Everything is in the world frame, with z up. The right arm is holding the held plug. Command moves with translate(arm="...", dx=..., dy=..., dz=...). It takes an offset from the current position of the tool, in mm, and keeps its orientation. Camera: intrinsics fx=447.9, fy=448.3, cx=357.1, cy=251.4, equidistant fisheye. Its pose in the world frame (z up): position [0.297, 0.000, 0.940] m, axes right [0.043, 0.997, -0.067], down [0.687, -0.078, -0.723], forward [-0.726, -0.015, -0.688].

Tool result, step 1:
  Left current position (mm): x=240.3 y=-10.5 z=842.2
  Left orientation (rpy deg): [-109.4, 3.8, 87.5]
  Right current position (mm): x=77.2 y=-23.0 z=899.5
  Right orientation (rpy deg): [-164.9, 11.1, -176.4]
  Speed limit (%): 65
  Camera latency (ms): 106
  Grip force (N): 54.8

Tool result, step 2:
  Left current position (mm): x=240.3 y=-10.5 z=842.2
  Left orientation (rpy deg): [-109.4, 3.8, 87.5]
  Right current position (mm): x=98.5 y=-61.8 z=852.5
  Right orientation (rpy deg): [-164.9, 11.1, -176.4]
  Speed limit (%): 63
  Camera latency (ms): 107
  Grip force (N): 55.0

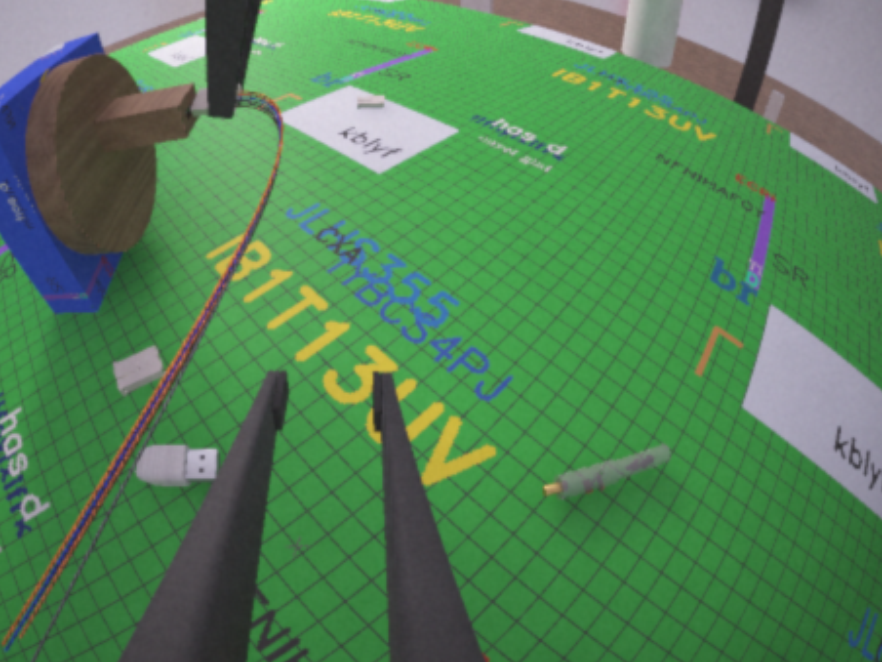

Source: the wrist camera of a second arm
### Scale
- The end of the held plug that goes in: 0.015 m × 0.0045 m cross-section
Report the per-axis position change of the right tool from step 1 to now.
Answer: x=21.3 y=-38.8 z=-47.0
